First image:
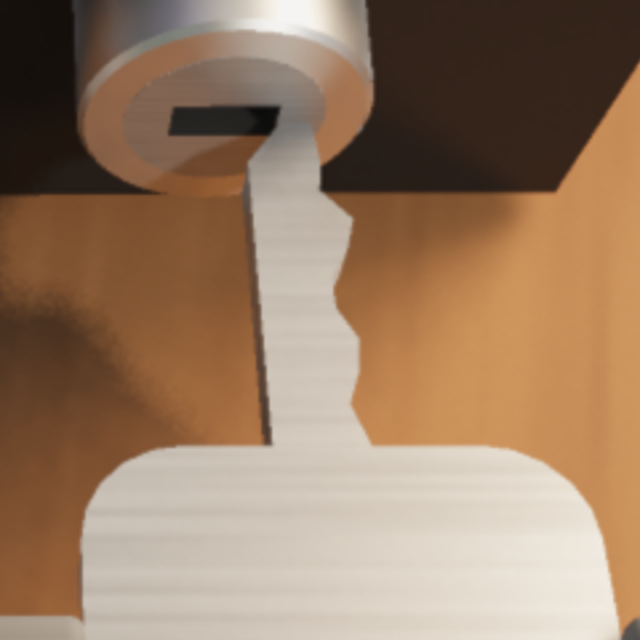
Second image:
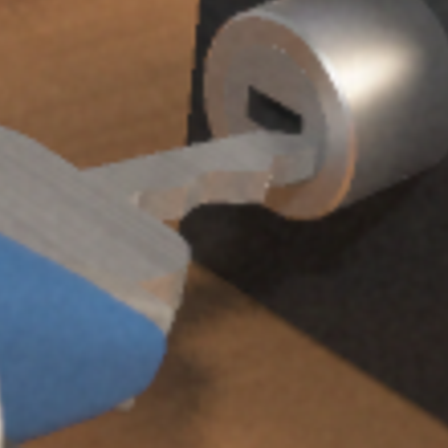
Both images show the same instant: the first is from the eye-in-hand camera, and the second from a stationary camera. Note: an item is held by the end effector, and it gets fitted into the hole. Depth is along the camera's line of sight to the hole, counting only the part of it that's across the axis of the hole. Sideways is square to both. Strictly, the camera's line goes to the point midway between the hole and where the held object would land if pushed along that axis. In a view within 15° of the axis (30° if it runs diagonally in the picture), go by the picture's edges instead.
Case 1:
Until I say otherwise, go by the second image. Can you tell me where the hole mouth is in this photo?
x=275, y=116
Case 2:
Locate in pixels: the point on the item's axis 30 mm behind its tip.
x=23, y=222
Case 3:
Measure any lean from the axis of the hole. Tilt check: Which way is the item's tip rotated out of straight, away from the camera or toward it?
The tip is rotated 5° away from the camera.
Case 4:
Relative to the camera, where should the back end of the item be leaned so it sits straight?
Away from the camera
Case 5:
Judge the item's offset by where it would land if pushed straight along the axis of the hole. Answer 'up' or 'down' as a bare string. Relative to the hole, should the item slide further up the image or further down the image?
up
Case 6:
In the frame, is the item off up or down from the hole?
down
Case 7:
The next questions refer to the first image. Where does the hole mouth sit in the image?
x=223, y=120
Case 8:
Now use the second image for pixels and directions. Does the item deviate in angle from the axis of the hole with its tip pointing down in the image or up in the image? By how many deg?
down, 7°
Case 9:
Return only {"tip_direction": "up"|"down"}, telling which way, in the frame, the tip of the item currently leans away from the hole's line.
{"tip_direction": "down"}
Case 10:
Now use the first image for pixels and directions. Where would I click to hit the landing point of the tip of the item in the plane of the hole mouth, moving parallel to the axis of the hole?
x=291, y=133
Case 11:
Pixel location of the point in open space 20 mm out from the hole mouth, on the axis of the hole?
x=241, y=430
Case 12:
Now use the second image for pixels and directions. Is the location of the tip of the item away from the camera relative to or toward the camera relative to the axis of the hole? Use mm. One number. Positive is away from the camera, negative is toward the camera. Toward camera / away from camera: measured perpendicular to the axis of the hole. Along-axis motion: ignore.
-2
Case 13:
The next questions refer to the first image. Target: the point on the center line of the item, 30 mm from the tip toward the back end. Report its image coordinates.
x=337, y=582
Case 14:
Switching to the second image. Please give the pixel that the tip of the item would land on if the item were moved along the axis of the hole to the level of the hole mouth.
x=310, y=154
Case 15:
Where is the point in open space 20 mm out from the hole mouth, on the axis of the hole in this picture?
x=87, y=194
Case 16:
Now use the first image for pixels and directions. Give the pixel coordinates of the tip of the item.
x=291, y=139
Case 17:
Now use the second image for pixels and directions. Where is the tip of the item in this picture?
x=307, y=155
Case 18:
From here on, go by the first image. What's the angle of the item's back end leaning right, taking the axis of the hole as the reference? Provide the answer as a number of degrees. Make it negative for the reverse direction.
1
